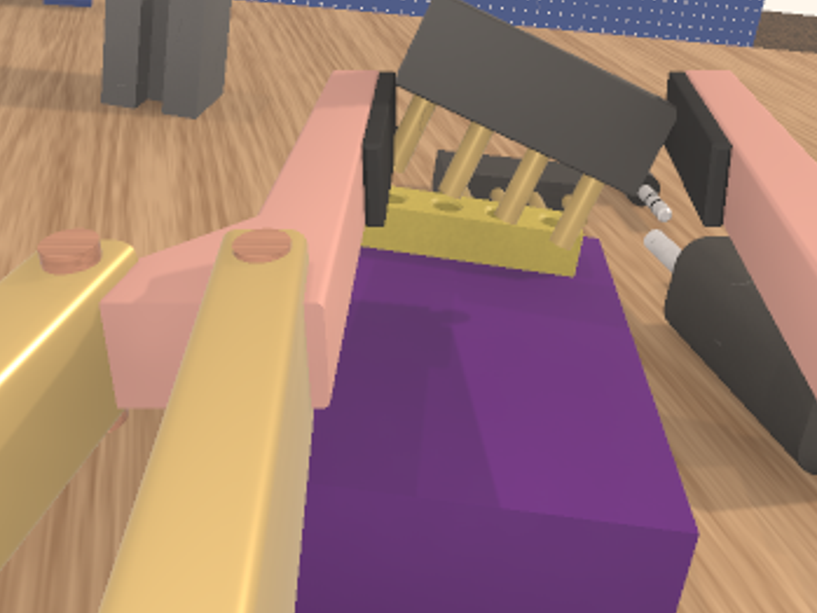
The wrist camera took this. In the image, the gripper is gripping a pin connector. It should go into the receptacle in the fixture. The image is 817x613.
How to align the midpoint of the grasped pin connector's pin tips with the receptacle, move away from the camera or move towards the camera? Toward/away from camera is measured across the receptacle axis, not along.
Away
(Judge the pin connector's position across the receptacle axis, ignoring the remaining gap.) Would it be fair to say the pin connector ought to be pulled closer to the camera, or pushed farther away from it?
pushed
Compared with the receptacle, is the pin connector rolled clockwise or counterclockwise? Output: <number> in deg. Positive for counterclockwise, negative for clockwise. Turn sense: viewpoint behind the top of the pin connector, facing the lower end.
0
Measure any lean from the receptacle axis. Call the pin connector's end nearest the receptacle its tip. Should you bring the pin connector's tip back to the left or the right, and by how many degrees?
The right, 16°
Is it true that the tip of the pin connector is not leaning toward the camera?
No
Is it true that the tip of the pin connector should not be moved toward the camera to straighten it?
Yes
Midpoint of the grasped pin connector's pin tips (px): (477, 206)
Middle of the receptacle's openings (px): (473, 208)
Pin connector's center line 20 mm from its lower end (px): (547, 66)
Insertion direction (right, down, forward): [-0.16, 0.94, 0.31]
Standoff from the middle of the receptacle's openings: 7 mm
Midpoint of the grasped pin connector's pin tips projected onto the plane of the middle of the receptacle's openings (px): (468, 252)
